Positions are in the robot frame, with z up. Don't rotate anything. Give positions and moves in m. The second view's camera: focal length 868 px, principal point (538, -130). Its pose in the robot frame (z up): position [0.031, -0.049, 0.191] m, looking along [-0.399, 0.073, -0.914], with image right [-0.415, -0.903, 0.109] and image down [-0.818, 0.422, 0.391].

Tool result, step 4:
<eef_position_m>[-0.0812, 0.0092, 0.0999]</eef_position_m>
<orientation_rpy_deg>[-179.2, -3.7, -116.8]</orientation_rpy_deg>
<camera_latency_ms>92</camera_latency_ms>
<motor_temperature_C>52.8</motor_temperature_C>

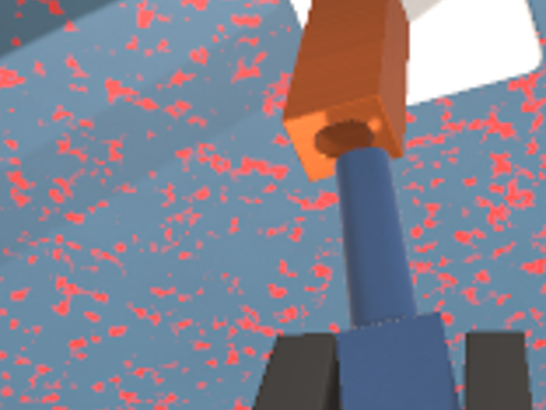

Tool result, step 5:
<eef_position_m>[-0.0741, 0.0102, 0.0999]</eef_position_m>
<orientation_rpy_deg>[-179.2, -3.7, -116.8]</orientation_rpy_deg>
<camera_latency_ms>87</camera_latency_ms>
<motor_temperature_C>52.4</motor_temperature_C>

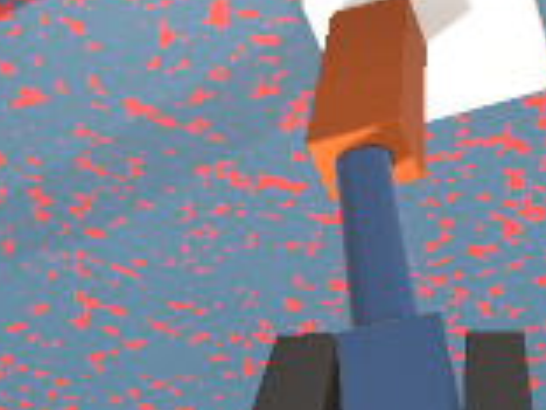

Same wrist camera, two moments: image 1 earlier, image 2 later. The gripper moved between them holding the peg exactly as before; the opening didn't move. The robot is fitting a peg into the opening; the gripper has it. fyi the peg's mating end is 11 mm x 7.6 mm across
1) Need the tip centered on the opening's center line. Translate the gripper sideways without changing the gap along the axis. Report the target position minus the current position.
[-0.0007, -0.0001, 0.0000]
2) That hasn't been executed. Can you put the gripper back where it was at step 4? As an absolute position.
[-0.0812, 0.0092, 0.0999]
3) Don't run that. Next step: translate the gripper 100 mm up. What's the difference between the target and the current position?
[0.0000, 0.0000, 0.1000]
